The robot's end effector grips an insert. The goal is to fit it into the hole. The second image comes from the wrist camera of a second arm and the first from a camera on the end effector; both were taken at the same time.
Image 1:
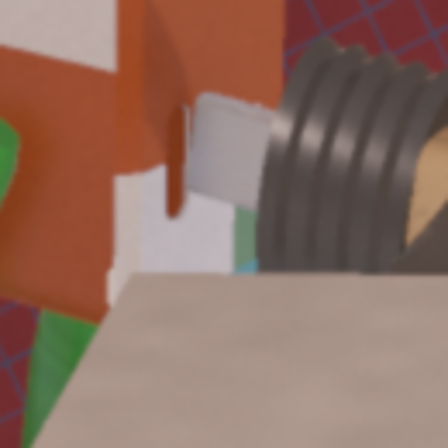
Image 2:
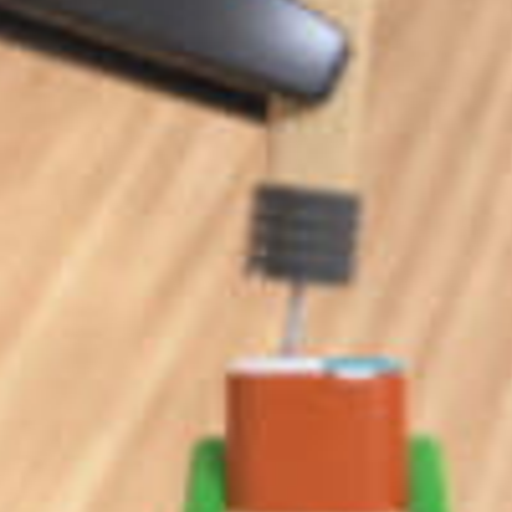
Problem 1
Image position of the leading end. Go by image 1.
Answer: (196, 142)
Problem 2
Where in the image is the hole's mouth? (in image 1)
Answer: (177, 163)
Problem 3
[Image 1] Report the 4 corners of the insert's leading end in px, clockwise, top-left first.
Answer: (195, 95), (208, 88), (198, 186), (185, 194)
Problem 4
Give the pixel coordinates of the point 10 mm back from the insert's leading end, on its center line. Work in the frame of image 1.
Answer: (326, 179)
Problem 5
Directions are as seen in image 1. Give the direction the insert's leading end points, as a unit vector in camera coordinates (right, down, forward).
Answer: [-0.93, -0.25, 0.26]
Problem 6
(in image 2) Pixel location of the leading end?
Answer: (289, 352)
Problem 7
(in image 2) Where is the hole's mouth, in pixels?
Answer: (276, 357)
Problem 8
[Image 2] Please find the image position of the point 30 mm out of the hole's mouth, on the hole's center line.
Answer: (276, 88)
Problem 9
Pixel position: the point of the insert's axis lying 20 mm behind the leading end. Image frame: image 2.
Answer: (309, 174)
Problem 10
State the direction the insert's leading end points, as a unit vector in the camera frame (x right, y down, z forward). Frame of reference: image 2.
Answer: [-0.11, 0.99, 0.03]
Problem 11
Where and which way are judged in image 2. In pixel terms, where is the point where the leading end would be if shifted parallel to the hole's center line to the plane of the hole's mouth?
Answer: (289, 357)
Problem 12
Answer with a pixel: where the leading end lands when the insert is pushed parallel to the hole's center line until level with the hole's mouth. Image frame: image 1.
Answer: (190, 140)
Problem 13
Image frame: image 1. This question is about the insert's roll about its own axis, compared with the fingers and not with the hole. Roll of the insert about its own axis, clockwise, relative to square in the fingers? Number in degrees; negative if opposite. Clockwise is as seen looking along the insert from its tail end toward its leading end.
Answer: -1
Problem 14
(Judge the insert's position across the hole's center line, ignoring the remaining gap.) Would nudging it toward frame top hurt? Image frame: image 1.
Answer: Yes
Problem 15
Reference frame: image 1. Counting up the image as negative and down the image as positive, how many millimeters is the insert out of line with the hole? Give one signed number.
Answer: -1.8 mm
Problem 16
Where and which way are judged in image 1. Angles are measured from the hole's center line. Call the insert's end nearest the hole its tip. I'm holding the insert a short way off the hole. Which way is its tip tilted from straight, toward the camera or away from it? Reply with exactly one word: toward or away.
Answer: toward
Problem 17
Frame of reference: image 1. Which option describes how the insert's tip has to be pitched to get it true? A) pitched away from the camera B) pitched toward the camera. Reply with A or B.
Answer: A
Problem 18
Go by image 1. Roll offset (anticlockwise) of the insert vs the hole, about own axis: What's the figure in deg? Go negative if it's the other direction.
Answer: 0
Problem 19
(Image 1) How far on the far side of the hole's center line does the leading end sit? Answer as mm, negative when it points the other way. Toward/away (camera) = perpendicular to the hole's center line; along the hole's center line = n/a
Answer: 0.8
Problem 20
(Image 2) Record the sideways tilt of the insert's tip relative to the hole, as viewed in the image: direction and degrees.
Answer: Left, 6°
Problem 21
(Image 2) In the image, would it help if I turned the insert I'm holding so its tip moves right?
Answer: Yes
